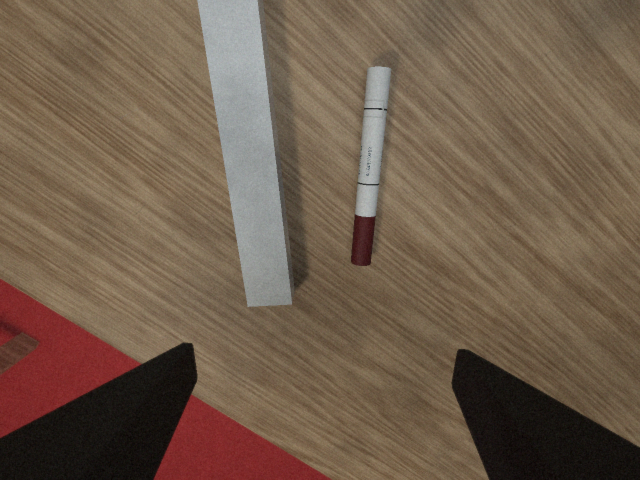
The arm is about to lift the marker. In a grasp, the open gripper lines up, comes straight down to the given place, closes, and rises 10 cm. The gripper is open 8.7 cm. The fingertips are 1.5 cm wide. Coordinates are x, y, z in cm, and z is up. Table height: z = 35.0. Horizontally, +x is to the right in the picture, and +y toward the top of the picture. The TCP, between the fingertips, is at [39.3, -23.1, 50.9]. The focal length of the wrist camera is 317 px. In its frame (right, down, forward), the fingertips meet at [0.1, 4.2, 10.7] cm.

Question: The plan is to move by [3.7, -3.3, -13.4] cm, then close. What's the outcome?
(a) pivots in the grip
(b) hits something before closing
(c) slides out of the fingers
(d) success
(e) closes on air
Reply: e
